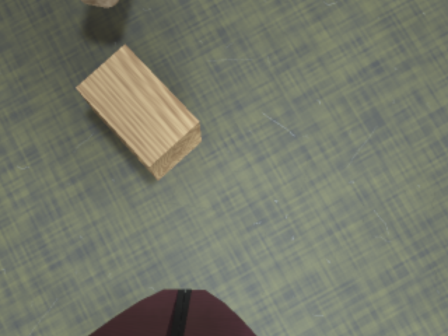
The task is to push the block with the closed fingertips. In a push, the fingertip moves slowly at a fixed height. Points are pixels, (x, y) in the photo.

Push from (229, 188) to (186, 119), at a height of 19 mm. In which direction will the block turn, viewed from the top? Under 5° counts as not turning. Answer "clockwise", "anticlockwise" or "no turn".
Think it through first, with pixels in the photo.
In the photo, it goes mostly up.
The center of mass is at (142, 116).
The push's line passes right of the center of mass.
Pushing up, right of the center of mass, turns it counterclockwise.
Answer: anticlockwise
